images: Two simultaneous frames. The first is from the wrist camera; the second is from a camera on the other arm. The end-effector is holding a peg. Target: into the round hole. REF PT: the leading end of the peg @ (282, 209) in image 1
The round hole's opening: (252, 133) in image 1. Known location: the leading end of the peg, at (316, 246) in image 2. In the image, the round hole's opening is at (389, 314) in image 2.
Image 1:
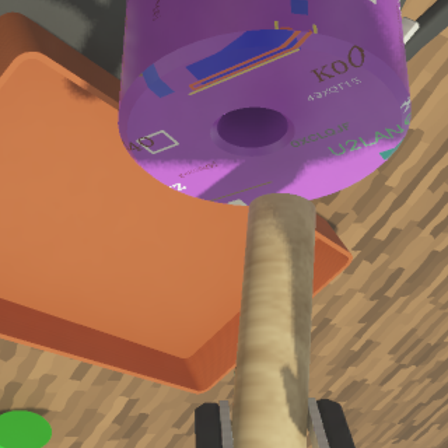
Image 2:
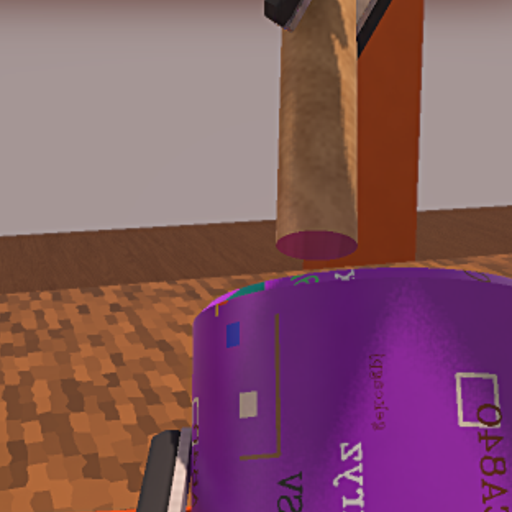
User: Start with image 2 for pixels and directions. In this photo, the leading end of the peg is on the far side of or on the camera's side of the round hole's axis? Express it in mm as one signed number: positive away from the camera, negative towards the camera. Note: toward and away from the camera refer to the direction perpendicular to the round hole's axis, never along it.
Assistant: -1.0
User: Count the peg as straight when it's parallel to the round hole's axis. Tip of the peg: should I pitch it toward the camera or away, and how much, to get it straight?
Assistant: Away, 4°
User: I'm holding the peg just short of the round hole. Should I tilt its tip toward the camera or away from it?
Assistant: Away from the camera.
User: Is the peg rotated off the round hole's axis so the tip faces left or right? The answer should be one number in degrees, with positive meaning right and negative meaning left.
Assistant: -2
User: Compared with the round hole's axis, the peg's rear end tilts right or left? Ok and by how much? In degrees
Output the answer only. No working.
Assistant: right, 2 deg
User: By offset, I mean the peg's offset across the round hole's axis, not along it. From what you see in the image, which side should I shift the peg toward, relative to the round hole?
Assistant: The right
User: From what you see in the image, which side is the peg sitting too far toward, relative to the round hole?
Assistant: The left
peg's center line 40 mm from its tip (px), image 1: (269, 412)
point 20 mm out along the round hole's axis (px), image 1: (253, 227)
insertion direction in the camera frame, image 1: [0.03, -0.92, 0.39]
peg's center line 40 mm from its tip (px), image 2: (318, 31)
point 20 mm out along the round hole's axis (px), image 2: (383, 194)
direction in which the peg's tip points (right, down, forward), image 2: [-0.02, 0.95, -0.31]
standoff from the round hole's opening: 11.3 mm
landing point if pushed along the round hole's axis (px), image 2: (318, 315)
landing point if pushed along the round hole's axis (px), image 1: (280, 160)
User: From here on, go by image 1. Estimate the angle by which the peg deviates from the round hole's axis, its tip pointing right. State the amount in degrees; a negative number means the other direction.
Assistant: 4
